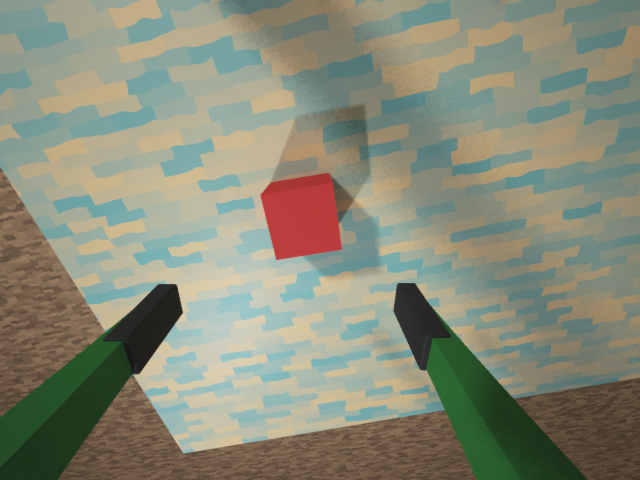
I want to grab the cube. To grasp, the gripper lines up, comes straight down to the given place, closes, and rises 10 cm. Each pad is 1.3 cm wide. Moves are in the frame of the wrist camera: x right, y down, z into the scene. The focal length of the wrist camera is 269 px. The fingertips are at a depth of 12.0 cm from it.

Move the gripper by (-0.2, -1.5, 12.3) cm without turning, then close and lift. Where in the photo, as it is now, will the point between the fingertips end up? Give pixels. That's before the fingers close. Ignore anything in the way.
(302, 252)

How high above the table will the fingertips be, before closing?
2.8 cm

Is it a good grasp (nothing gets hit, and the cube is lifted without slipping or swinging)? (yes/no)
no

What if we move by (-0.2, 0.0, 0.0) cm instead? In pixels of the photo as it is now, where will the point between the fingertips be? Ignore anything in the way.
(284, 298)

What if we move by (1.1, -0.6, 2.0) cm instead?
(315, 277)
